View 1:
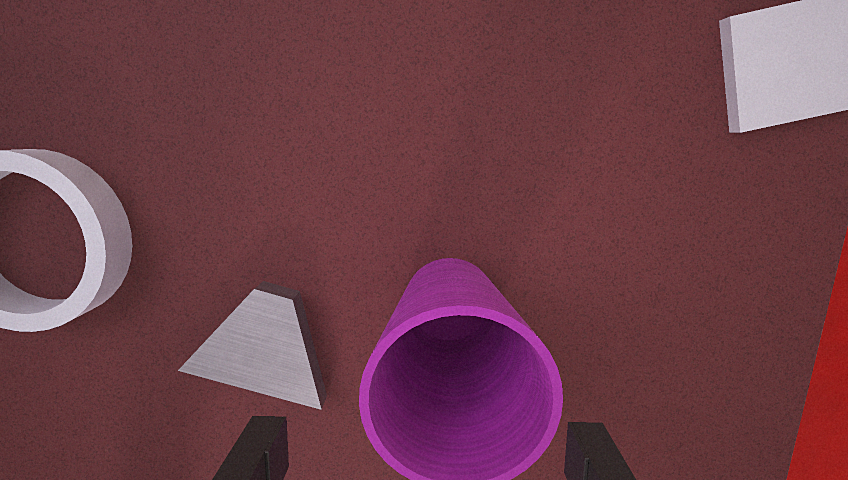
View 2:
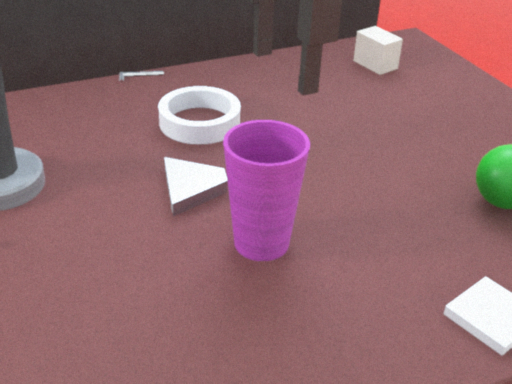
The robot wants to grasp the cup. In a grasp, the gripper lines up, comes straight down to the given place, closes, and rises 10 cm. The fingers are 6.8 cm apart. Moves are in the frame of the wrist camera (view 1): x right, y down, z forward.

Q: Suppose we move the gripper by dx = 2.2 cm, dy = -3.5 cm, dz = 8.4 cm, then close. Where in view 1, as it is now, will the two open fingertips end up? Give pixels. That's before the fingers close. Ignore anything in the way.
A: (395, 275) and (561, 278)

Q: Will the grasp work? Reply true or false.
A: false
